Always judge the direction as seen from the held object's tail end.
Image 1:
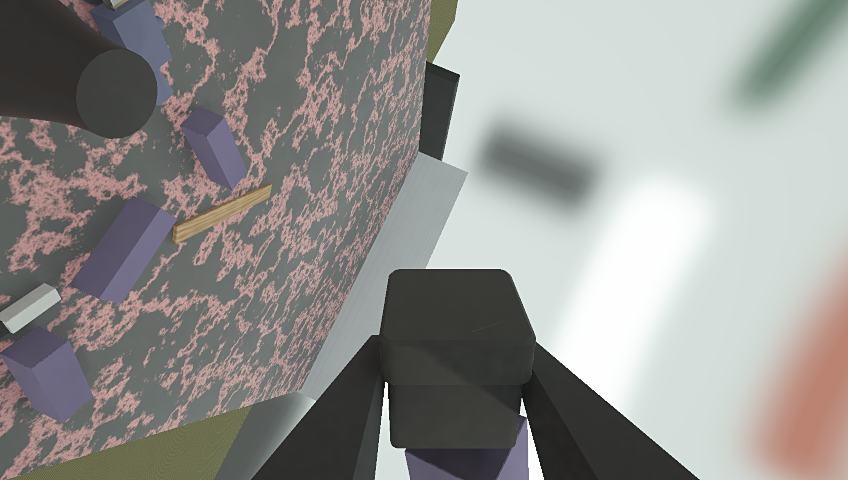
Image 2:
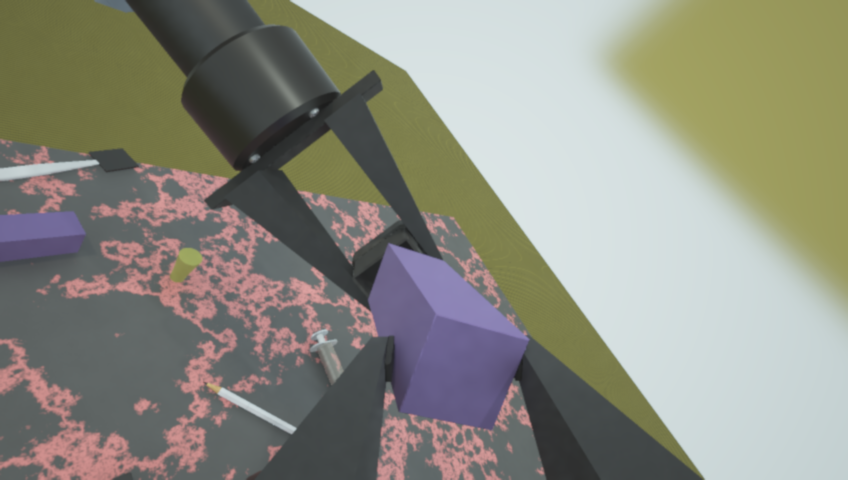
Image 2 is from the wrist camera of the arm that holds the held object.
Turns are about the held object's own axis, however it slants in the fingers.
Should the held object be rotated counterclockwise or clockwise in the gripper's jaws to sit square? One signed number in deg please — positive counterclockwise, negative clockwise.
+21

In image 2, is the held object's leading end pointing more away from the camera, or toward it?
Away

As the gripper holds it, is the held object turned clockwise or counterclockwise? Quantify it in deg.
Clockwise, 21°
